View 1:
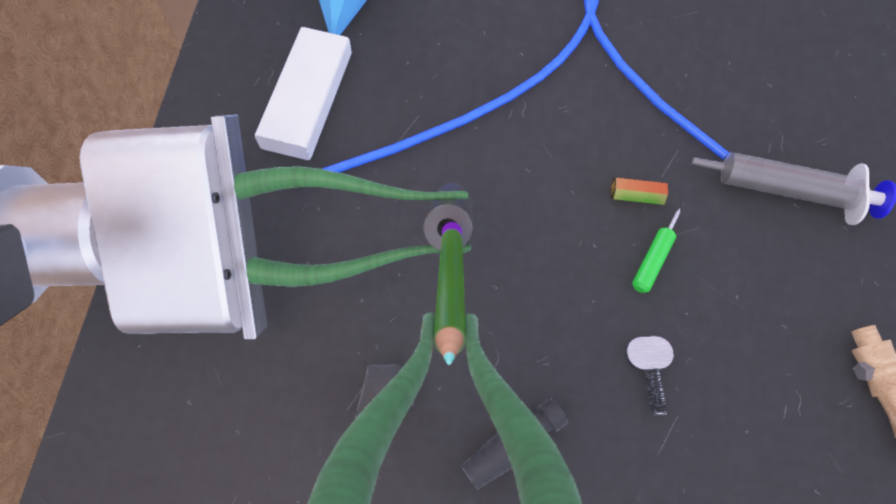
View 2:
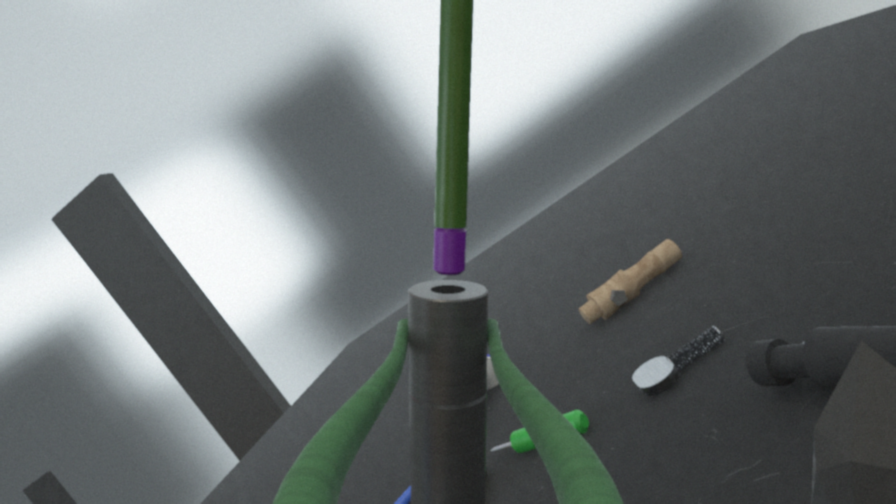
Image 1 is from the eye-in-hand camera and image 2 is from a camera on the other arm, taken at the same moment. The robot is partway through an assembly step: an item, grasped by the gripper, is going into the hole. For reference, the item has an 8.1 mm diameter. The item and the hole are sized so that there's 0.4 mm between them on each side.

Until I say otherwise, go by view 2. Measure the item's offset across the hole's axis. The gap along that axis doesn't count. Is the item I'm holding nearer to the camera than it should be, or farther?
It's farther than it should be.
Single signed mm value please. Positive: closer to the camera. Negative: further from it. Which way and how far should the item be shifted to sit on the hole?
2
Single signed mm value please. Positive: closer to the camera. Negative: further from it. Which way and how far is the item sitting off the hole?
-2
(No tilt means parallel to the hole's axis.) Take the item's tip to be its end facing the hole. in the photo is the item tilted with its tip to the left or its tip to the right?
left
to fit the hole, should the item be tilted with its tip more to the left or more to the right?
right
